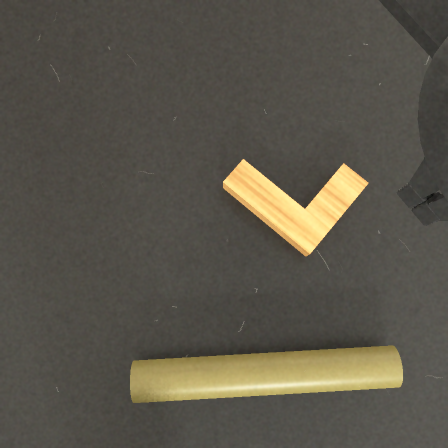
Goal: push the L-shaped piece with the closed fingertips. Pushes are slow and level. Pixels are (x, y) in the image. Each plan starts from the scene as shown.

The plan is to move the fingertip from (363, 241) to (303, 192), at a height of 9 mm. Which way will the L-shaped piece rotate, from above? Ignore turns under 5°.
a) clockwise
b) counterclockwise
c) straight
b

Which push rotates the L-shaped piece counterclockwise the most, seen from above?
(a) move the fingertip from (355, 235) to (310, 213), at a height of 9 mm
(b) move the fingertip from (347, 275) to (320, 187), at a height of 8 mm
(b)

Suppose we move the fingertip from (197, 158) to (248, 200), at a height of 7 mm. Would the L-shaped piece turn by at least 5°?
Yes.
